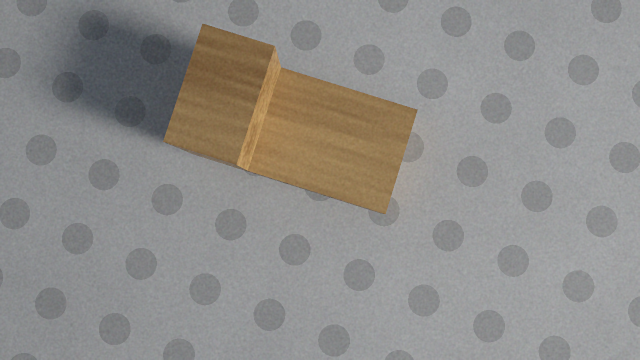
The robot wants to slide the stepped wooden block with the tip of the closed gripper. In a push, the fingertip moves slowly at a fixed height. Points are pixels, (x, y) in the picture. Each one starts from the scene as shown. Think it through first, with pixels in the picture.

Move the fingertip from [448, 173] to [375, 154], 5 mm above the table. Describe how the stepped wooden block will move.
Center of mass: [276, 122]
Looking along the push, its line passes 2 mm left of the center of mass.
That leaves almost no lever to turn it.
Answer: It slides along with almost no turn.

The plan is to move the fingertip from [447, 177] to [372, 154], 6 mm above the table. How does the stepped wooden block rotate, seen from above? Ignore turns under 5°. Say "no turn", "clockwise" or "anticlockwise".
Center of mass: [276, 122]
The line of the push goes through the center of mass.
That leaves almost no lever to turn it.
Answer: no turn
